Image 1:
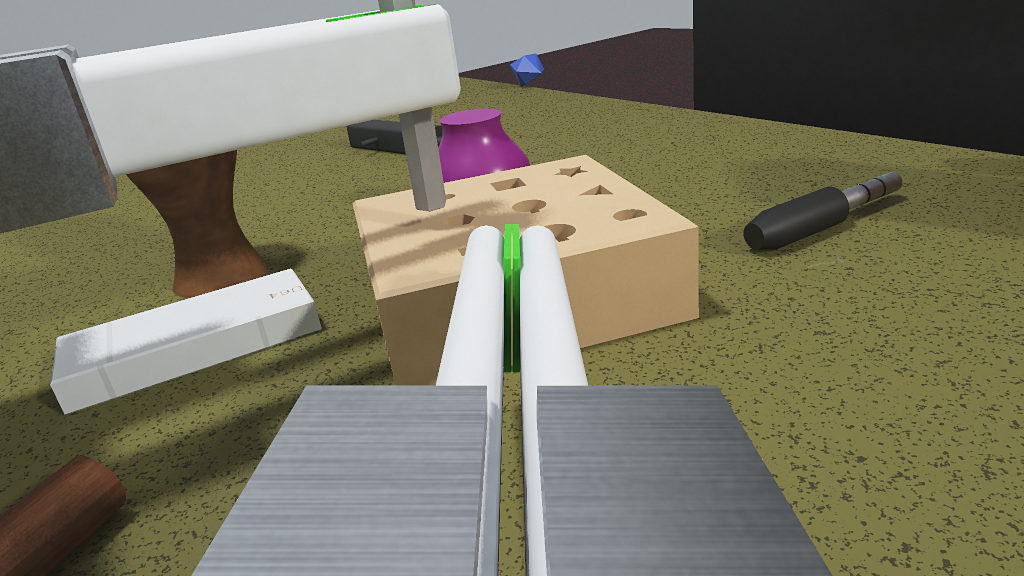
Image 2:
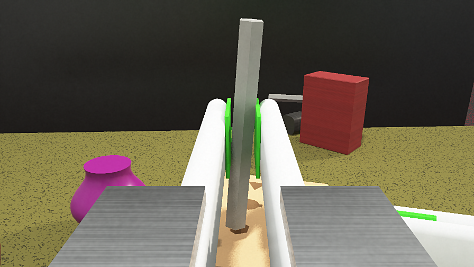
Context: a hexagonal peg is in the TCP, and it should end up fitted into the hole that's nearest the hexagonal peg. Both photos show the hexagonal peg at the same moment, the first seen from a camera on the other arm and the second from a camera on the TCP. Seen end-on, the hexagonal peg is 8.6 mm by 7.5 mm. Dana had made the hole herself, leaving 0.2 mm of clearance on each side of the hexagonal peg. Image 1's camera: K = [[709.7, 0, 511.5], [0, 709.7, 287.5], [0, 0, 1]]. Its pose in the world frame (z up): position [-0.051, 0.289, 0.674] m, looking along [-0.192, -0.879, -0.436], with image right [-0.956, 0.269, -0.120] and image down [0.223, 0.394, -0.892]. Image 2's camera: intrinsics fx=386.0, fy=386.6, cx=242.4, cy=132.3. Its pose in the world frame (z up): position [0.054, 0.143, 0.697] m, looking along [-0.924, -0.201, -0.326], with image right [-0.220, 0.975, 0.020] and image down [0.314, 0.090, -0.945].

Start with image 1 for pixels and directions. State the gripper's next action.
Swing the hexagonal peg's top 3° further from the camera, pivoting on its bottom. Twist it 13° clockwise, as seen from its top. Move the hexagonal peg 6.3 mm to the right and 1.0 mm further from the camera. Then guide it straight in.
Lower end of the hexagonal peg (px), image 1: (431, 205)
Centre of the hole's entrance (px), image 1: (458, 220)
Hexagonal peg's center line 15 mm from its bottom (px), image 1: (421, 150)
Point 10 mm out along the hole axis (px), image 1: (452, 184)
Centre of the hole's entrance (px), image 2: (238, 228)
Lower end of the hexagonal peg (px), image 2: (235, 224)
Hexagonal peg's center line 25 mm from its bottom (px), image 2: (240, 165)
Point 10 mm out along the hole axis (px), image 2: (238, 206)
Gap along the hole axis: 5.5 mm
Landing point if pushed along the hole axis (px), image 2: (235, 236)
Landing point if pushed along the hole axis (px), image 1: (435, 225)

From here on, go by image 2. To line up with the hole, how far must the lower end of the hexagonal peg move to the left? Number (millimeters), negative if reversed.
-1.3
